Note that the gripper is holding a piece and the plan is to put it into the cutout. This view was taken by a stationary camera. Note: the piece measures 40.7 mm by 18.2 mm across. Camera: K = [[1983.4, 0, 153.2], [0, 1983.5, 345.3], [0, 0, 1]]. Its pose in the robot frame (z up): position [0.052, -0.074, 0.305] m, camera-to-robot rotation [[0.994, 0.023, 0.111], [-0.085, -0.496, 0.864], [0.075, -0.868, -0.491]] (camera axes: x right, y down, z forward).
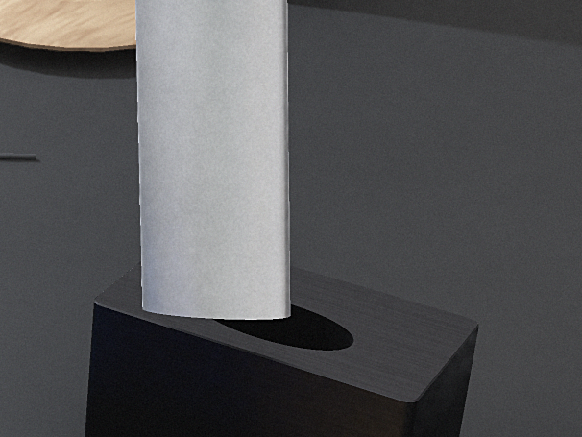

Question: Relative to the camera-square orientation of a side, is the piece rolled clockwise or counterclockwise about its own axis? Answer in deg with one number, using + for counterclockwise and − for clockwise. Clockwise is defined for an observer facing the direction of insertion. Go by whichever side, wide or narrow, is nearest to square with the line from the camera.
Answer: -27
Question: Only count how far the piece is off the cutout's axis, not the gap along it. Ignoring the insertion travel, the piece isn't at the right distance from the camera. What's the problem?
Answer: It's too close to the camera.
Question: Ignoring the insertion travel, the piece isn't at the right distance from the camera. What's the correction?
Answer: Move it farther from the camera.
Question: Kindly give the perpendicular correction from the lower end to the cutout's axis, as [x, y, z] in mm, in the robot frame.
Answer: [18.6, 17.2, 0.0]
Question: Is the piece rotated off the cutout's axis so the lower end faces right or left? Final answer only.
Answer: right
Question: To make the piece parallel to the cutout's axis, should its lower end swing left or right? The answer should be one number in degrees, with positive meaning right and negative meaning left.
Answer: -7
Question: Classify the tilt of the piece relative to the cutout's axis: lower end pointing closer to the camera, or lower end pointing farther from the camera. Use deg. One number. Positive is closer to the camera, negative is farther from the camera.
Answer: 19
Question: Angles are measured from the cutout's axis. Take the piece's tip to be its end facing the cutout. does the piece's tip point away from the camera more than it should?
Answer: no
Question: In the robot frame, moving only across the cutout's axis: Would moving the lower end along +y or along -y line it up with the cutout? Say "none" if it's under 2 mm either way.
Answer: +y
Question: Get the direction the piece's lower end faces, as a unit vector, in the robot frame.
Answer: [0.06, -0.33, -0.94]
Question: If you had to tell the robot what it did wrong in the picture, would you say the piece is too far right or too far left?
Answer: I'd say it's too far left.
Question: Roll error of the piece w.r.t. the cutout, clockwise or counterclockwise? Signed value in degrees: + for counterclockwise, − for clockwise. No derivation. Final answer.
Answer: -2
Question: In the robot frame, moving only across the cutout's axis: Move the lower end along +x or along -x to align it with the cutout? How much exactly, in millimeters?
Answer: +x, 19 mm
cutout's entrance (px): (274, 320)
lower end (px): (215, 312)
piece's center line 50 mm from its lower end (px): (211, 112)
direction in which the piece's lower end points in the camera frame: [0.02, 0.98, 0.18]
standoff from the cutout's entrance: 11 mm
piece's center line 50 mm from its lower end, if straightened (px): (233, 129)
